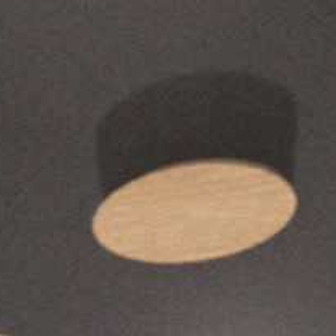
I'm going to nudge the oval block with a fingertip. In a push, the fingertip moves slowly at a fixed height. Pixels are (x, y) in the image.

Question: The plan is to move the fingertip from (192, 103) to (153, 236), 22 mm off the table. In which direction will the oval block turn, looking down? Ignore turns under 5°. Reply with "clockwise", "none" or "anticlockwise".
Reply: anticlockwise
